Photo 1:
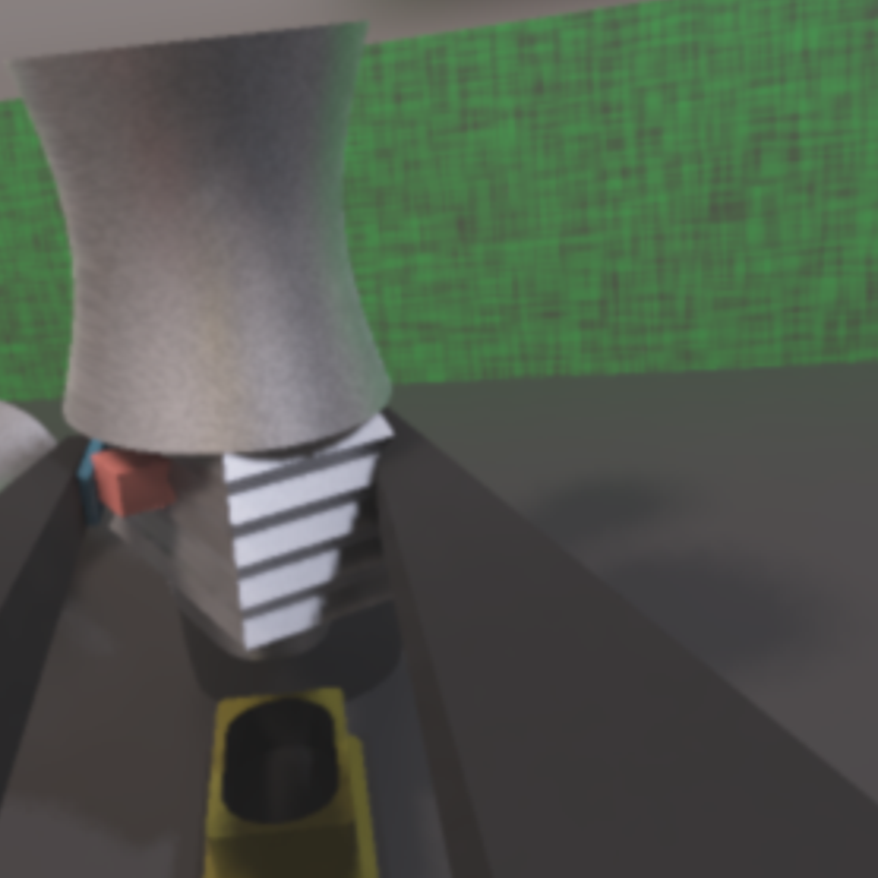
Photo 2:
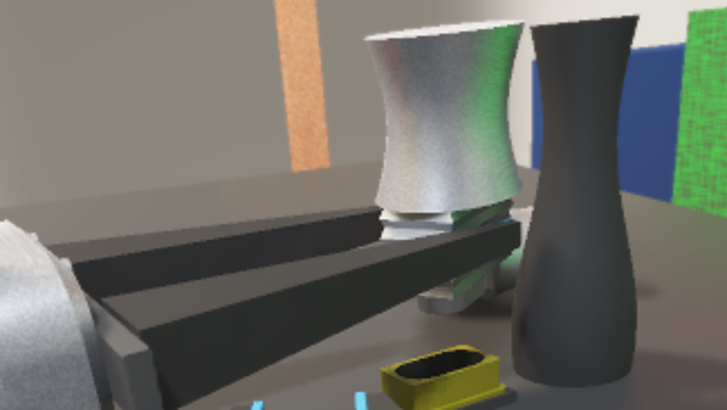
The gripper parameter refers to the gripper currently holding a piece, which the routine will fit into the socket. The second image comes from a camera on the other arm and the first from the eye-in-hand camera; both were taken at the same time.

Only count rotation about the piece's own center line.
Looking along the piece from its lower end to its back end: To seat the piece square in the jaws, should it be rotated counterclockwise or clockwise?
counterclockwise
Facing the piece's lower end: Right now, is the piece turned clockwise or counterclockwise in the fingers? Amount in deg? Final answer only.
28 deg clockwise
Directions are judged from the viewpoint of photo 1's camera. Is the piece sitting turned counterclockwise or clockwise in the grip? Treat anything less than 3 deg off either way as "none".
counterclockwise
